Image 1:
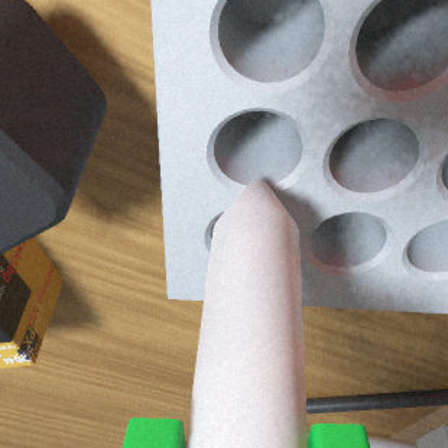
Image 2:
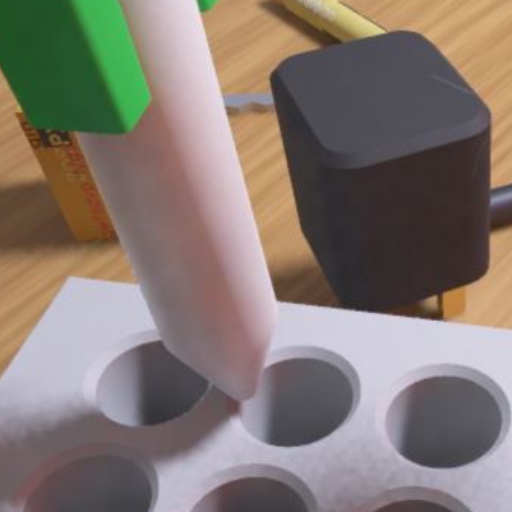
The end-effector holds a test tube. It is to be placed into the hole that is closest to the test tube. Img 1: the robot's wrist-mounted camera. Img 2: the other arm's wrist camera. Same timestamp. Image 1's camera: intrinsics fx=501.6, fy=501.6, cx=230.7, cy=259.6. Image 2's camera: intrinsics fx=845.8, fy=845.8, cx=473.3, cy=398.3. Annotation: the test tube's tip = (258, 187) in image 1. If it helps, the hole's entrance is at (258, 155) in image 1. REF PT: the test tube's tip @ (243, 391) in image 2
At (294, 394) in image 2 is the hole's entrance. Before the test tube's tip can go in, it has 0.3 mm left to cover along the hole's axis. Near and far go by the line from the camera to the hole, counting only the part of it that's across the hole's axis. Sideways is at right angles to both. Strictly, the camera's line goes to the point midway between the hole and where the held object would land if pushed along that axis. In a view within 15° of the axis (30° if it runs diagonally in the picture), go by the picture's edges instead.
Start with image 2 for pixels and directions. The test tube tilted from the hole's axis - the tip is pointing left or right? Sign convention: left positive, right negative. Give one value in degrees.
0

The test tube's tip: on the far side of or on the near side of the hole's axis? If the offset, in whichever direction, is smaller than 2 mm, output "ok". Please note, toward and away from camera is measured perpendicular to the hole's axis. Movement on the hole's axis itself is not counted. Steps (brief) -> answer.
Image 2: tip at (243, 391), hole at (294, 394)
Image 1: tip at (258, 187), hole at (258, 155)
Let g be the gap along the axis, d the offset away from image 2's camera, and s the offset to the right in image 2
s ≈ -8.4 mm
In image 2 it looks 3.0 mm out along the axis: 0.65 g + 0.76 d + 0.03 s = 3.0
In image 1 it looks -0.2 mm across the axis (right is positive): -0.91 d - 0.41 s = -0.2
Solving: g = 0.3 mm, d = 4.0 mm
Answer: Far side

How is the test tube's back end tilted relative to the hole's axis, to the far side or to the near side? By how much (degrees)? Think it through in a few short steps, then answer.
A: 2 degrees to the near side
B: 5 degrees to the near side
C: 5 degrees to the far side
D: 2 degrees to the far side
If it were straight, the test tube would be seen about 42° from end-on
It's seen about 44° from end-on
Its back end leans 44 - 42 = 2° to the far side, so its tip points to the near side
Answer: D
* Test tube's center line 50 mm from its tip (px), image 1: (250, 363)
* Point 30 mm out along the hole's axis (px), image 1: (260, 244)
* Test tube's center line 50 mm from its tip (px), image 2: (161, 150)
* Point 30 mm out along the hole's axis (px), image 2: (261, 272)
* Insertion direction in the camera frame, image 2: [0.00, 0.63, 0.78]
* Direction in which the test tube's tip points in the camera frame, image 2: [0.02, 0.66, 0.75]
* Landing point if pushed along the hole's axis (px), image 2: (244, 392)
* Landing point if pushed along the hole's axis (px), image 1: (258, 186)

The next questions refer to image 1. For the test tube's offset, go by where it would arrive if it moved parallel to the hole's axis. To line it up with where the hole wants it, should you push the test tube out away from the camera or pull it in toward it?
Pull in

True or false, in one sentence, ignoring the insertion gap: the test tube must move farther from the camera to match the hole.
False, it must not move farther from the camera.
